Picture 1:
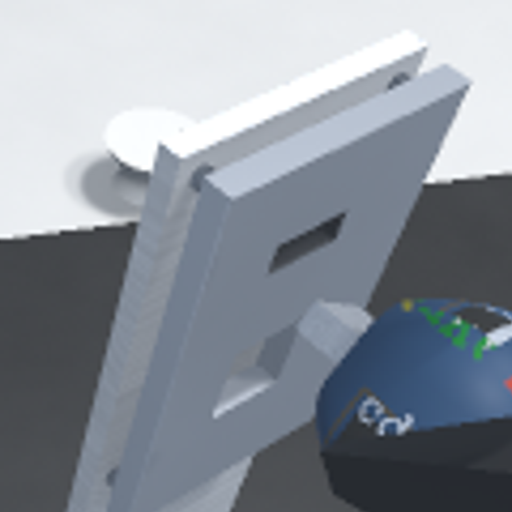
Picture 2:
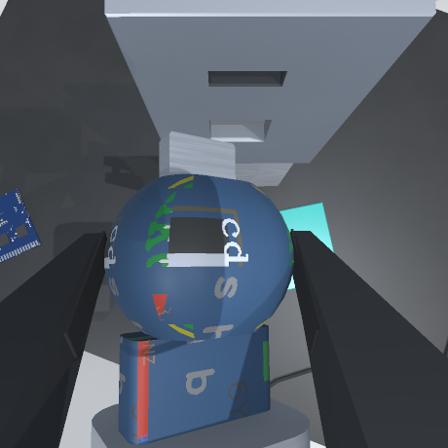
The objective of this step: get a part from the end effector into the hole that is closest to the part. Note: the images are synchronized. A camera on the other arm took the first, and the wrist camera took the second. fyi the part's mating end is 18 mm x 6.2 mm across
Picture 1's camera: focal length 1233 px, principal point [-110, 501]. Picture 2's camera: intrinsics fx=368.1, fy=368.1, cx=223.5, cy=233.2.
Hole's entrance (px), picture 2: [246, 79]
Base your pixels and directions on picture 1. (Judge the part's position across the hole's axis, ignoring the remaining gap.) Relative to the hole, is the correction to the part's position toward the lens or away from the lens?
Away from the lens
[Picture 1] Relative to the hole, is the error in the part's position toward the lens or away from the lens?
Toward the lens
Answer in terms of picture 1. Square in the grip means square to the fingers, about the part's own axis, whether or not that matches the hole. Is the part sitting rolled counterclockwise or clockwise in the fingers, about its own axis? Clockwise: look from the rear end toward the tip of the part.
Clockwise
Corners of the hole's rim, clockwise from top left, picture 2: [210, 72], [285, 71], [280, 85], [210, 85]
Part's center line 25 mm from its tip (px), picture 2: [198, 241]
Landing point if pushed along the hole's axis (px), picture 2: [197, 78]
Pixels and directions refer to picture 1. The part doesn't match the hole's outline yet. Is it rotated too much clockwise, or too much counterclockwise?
It's rotated too much clockwise.
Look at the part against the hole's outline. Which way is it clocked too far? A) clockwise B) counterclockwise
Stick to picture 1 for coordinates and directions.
A
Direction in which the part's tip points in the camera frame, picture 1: [-0.57, -0.67, 0.48]
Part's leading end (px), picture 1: [326, 316]
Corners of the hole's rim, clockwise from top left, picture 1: [278, 247], [345, 212], [334, 239], [268, 273]
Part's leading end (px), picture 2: [198, 141]
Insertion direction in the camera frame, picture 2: [-0.01, -1.00, 0.10]
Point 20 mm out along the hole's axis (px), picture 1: [384, 303]
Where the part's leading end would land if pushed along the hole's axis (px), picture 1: [262, 264]
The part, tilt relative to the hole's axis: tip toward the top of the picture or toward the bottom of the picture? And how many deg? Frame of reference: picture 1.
0°
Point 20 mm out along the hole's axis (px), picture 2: [248, 155]
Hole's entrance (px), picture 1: [307, 243]
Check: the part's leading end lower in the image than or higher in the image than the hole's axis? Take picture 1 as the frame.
Lower
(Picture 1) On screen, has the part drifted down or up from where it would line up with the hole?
Down
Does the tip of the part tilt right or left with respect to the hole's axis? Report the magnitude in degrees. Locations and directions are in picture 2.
0°
